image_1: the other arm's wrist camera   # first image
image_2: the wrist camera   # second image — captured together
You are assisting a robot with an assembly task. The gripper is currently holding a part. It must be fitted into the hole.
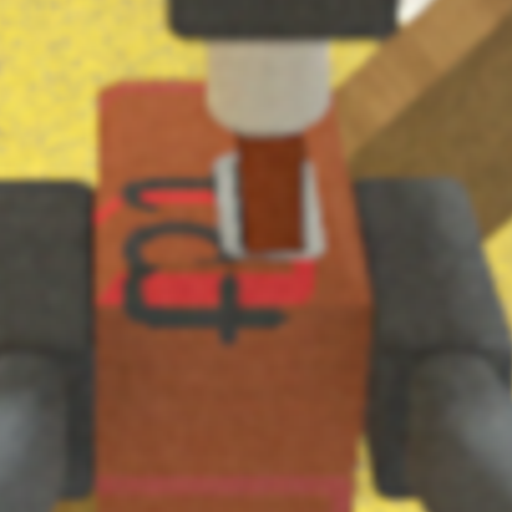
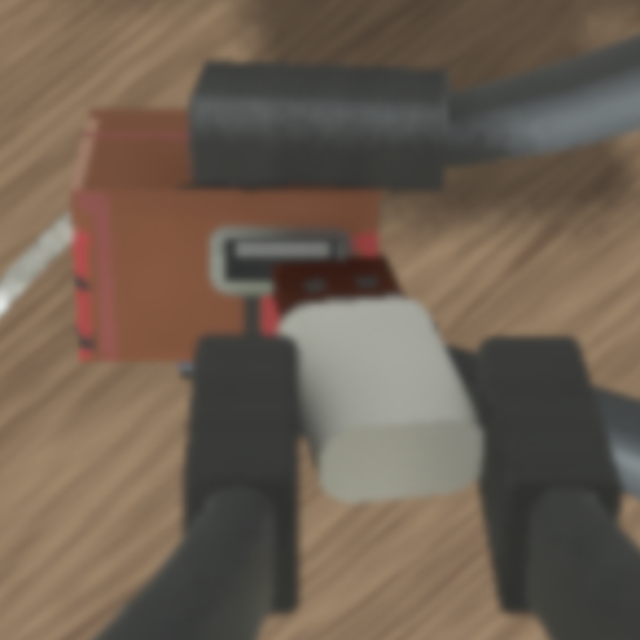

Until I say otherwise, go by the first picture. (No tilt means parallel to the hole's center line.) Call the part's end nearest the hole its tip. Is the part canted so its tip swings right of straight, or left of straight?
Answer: Right
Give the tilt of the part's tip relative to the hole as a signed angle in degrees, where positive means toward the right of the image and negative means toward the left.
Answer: +4°
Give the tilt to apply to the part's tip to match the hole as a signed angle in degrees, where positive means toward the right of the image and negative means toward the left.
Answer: -4°
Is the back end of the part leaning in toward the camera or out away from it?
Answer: toward
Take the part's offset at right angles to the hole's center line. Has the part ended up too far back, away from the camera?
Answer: No
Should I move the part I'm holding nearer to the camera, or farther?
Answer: I should move it farther.
